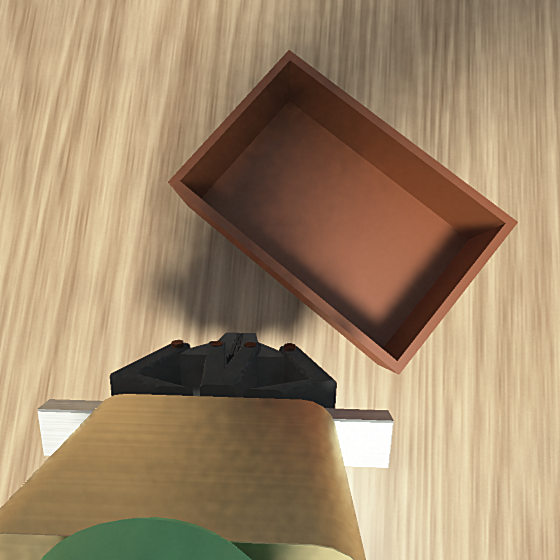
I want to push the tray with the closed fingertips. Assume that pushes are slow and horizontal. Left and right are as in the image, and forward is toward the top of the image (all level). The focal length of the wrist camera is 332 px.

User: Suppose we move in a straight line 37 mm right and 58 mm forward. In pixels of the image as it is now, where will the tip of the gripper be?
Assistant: (321, 228)

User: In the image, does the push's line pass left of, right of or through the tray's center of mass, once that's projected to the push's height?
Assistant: Through it

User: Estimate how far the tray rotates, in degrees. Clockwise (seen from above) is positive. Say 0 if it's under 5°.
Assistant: 0

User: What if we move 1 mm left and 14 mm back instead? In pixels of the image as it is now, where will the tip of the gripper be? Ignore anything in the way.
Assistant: (238, 388)

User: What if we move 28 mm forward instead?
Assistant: (241, 292)

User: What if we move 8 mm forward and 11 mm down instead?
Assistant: (244, 336)

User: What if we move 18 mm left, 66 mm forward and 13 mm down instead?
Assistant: (210, 220)

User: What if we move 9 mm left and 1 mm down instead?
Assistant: (221, 354)

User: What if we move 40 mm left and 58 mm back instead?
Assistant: (144, 492)
